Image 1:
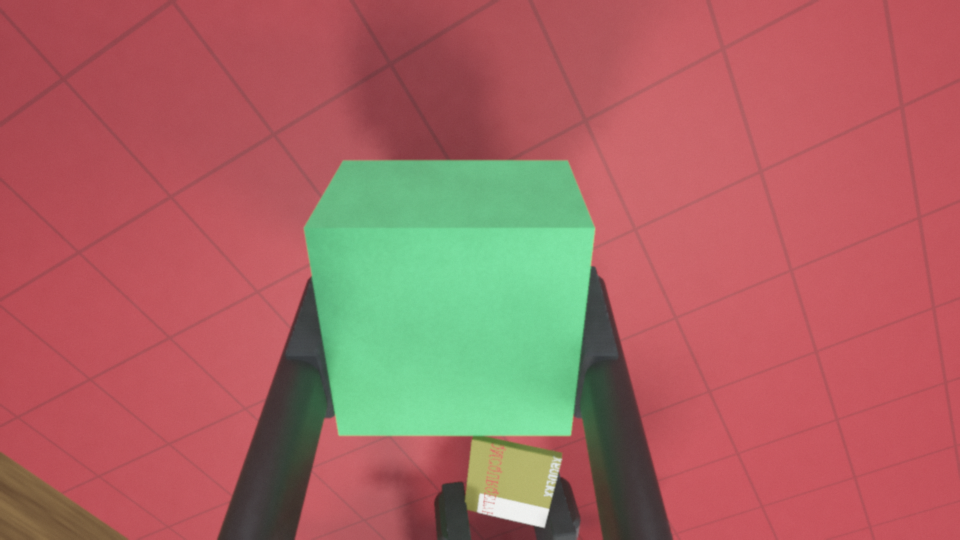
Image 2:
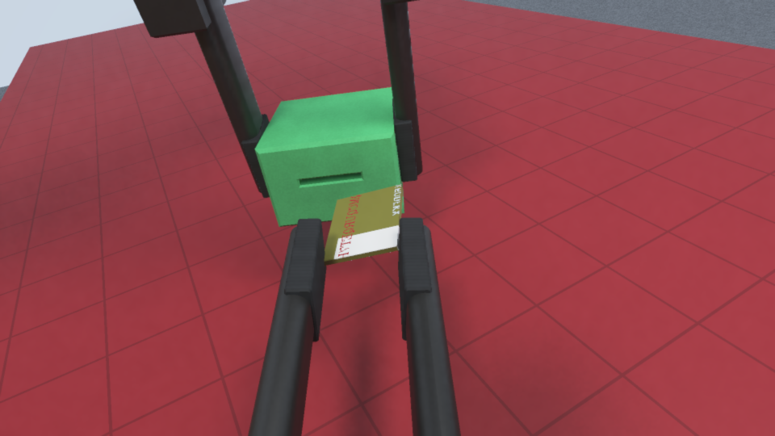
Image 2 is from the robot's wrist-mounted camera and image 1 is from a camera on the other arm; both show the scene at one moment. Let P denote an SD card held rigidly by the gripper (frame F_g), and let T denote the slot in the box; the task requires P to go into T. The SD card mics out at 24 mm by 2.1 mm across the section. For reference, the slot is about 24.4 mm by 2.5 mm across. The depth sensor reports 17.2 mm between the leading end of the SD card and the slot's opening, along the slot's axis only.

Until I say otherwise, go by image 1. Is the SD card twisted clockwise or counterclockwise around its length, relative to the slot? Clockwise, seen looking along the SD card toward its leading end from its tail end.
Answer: counterclockwise
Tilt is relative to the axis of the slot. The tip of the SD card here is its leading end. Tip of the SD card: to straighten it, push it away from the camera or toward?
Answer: Away
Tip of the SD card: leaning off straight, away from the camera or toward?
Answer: Toward
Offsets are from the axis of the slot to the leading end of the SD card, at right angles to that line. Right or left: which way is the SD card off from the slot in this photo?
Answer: It's off to the right.
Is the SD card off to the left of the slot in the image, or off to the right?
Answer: It's off to the right.
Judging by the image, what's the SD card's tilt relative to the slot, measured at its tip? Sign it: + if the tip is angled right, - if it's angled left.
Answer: 4°
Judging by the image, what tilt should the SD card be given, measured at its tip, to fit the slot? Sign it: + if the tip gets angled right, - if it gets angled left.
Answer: -4°
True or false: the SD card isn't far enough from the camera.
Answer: True
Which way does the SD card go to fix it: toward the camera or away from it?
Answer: Away from the camera, 1.1 mm.
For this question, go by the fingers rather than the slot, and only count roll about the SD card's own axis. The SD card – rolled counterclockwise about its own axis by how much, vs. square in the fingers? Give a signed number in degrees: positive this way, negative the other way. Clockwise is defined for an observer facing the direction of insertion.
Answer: 19
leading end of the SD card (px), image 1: [517, 445]
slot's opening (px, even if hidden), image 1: [454, 392]
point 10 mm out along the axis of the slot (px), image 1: [455, 421]
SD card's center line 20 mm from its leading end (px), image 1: [508, 491]
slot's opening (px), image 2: [330, 179]
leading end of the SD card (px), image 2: [369, 194]
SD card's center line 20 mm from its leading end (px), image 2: [363, 230]
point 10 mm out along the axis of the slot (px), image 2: [327, 192]
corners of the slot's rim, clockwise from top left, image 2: [298, 180], [360, 173], [361, 179], [300, 186]
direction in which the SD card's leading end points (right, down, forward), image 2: [0.07, -0.62, 0.78]
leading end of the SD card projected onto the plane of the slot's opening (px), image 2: [371, 171]
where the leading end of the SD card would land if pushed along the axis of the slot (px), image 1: [519, 397]
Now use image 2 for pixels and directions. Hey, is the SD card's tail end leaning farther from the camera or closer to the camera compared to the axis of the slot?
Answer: farther
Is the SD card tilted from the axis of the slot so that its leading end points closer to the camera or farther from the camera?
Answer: closer
